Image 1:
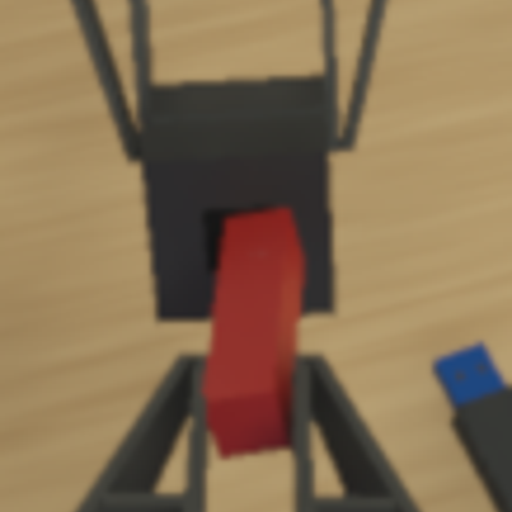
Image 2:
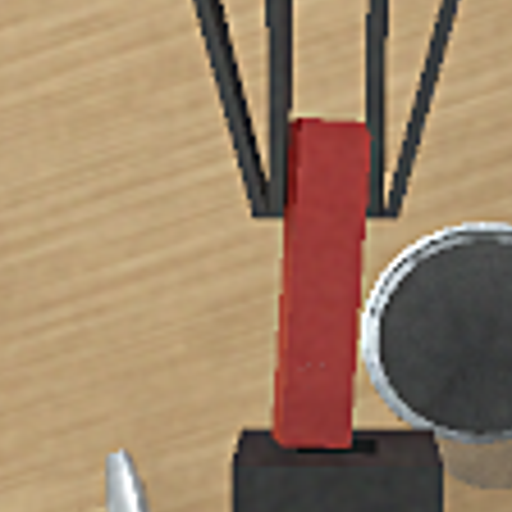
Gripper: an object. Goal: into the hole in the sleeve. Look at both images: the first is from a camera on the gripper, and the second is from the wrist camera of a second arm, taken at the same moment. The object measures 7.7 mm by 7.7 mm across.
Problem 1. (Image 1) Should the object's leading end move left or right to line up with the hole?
Left
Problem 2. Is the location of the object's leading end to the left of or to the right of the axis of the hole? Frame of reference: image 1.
Right
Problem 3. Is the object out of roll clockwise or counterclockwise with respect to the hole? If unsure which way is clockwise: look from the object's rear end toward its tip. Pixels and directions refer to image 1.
Counterclockwise
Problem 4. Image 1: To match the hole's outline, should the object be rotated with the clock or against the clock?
with
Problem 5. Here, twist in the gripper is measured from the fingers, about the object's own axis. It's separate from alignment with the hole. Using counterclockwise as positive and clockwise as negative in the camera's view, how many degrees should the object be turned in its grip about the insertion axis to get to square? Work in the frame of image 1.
-14°
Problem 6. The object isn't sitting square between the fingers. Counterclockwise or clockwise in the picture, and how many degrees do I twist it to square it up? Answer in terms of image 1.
Clockwise, 14°
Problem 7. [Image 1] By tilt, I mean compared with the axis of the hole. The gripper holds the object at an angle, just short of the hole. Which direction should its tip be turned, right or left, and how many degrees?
Left, 3 degrees
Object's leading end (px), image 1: (265, 240)
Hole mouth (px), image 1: (240, 240)
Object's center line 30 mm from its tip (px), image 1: (249, 392)
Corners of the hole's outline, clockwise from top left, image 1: (201, 210), (274, 206), (278, 269), (207, 273)
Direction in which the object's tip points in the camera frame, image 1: [0.07, -0.52, 0.85]
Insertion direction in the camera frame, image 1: [0.02, -0.47, 0.88]
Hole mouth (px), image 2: (337, 446)
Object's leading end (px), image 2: (310, 441)
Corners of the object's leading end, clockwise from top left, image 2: (271, 435), (338, 438), (350, 448), (280, 445)
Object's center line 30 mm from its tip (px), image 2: (327, 172)
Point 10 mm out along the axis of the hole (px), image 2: (337, 358)
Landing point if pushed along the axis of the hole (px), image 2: (310, 446)
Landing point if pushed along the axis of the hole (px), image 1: (265, 237)
